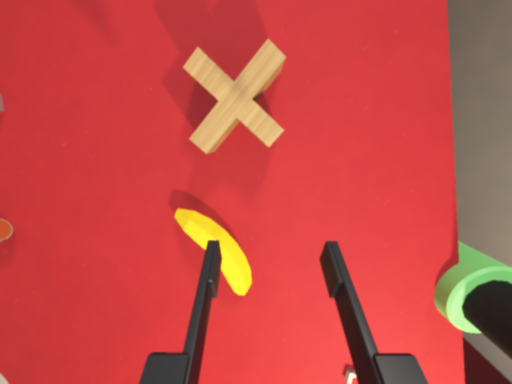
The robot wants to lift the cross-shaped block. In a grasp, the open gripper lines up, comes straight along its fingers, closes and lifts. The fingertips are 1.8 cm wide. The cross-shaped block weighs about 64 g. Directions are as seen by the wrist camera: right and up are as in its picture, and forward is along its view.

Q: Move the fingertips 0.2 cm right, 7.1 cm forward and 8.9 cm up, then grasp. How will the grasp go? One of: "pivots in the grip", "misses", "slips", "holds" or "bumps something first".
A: bumps something first

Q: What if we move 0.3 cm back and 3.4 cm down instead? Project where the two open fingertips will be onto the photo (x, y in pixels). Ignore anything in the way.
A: [220, 309] and [323, 310]

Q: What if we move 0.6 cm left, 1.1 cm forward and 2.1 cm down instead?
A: [215, 277] and [307, 277]

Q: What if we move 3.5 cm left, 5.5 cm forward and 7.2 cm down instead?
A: [191, 315] and [260, 316]

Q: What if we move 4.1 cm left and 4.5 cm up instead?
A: [150, 172] and [251, 173]

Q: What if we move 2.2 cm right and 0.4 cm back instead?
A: [259, 251] and [364, 252]

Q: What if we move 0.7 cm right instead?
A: [232, 249] and [333, 250]
